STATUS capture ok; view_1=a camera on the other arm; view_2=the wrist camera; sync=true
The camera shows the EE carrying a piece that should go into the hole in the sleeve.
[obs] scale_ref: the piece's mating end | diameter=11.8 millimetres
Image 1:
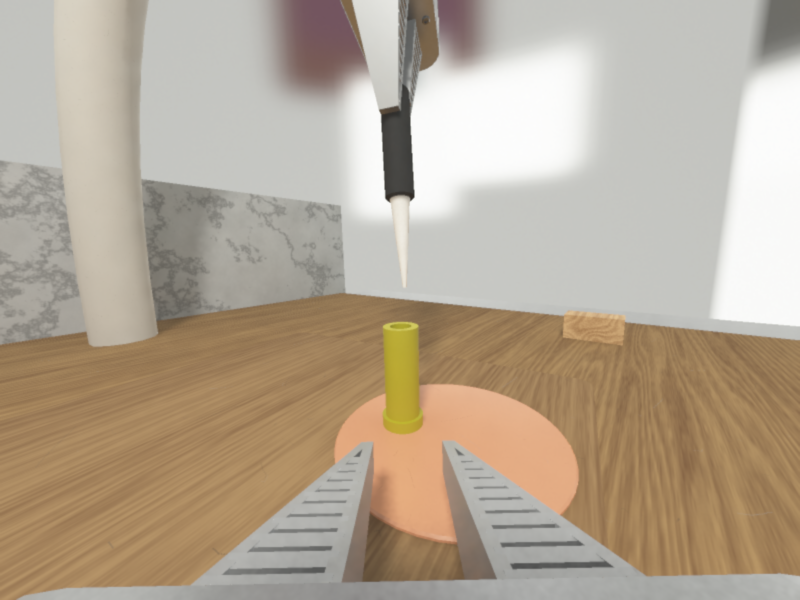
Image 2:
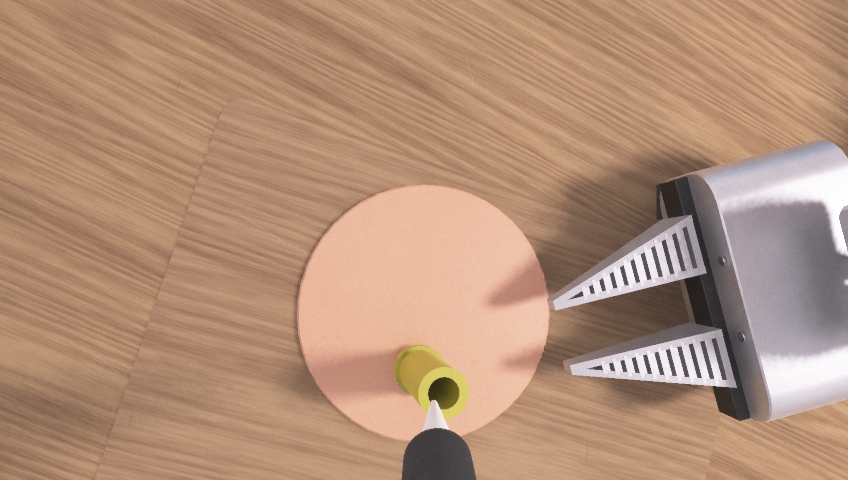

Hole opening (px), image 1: (400, 326)
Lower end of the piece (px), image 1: (404, 287)
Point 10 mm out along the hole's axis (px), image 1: (400, 308)
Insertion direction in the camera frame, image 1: [0.02, 0.99, 0.16]
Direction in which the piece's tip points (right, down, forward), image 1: [0.05, 1.00, -0.03]
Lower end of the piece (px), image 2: (433, 403)
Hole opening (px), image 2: (443, 393)
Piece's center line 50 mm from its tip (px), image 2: (437, 458)
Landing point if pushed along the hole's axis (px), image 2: (423, 391)
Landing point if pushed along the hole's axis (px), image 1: (405, 322)

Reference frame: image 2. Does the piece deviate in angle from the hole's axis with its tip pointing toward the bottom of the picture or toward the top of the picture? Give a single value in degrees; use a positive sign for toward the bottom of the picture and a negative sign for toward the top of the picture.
-4.2

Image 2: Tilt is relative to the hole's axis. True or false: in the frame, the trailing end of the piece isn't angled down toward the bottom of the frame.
False

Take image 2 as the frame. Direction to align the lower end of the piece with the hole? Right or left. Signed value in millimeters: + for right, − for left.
+8.0

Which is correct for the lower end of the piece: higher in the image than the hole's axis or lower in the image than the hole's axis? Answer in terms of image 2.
Higher

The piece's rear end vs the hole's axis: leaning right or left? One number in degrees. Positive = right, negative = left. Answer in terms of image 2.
-10.1

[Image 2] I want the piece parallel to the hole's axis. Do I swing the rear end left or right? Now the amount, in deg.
Right, 10.1°
